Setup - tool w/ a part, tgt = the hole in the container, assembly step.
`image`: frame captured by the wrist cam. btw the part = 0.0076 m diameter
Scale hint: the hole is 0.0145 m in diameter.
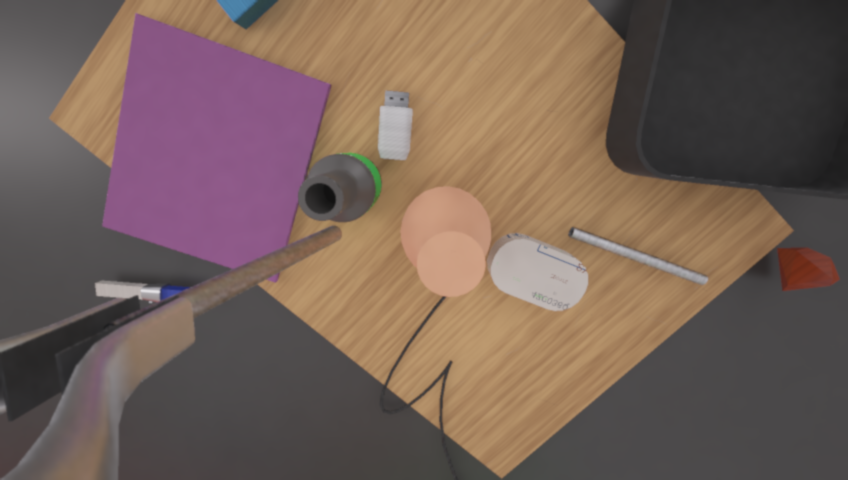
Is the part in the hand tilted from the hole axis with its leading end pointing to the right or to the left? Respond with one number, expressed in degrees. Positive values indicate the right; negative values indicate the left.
14
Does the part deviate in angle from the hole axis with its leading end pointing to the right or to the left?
Right
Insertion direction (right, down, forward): [0.01, -0.22, 0.97]
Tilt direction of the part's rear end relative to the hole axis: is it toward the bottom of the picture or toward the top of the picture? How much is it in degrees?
0°
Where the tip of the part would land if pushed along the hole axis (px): (336,231)
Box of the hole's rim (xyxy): [304, 182, 336, 214]
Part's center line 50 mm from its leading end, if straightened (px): (295,269)
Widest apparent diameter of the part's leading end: 17 px
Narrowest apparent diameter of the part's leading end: 14 px
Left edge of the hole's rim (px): (304,198)
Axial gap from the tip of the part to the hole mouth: 4.4 mm
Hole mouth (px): (320,198)
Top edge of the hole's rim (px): (319,182)
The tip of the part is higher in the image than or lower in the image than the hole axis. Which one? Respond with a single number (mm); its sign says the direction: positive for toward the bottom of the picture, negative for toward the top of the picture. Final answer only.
15.4
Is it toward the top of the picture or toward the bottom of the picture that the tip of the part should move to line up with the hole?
Up
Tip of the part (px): (334,233)
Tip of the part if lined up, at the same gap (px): (317,200)
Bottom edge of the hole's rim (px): (321,214)
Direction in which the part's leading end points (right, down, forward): [0.24, -0.22, 0.94]
